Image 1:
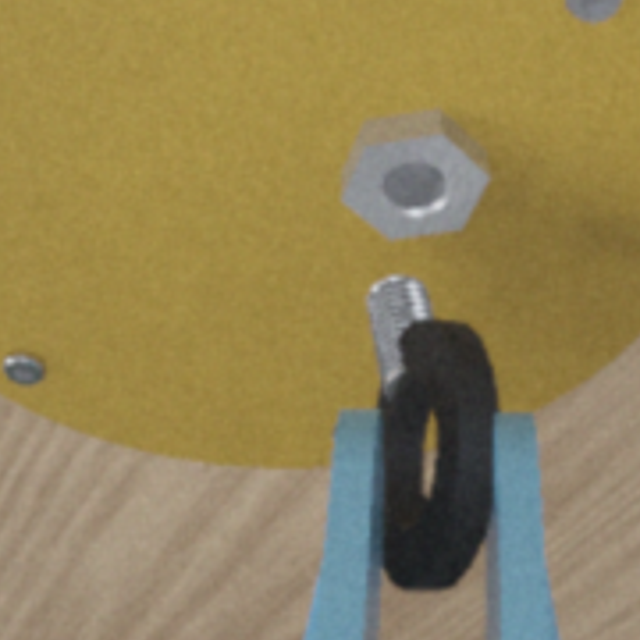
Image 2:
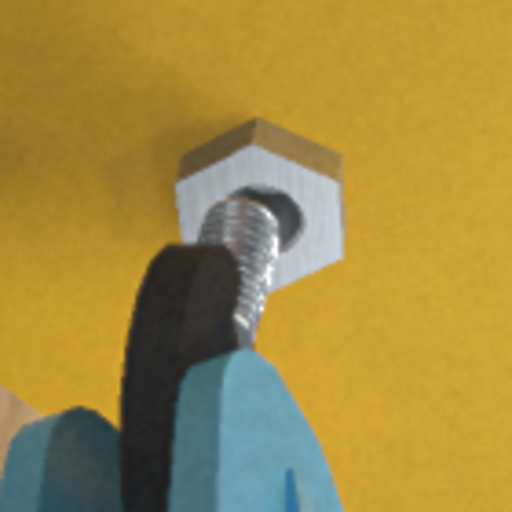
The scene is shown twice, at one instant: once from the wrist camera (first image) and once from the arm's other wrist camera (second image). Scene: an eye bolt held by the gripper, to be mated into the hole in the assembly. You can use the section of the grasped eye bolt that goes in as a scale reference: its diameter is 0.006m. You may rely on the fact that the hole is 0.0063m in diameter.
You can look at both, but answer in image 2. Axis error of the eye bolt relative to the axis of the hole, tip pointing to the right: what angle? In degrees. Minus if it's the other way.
4
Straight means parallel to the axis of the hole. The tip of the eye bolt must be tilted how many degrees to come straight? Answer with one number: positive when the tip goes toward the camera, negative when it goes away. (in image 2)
-6°
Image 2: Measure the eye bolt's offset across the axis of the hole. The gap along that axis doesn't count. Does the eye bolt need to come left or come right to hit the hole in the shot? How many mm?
Right, 1.3 mm
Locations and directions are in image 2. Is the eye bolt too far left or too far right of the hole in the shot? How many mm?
Left, 1.3 mm
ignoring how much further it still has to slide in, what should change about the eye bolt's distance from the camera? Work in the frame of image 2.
make it farther
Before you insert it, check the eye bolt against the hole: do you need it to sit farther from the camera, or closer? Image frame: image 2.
Farther
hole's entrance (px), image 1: (415, 189)
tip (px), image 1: (397, 296)
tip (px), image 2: (241, 226)
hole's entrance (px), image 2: (259, 221)
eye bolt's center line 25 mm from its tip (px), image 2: (174, 479)
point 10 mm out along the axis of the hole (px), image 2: (248, 300)
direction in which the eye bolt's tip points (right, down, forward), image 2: [0.15, -0.66, 0.74]
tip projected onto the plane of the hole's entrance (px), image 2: (252, 158)
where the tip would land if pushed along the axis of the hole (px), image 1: (394, 231)
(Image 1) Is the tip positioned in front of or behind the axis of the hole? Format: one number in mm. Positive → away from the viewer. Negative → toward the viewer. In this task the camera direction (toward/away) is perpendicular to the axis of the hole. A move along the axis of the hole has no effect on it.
5.7
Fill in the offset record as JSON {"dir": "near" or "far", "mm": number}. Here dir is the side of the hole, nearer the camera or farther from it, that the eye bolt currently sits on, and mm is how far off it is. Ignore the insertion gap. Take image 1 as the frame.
{"dir": "far", "mm": 5.7}
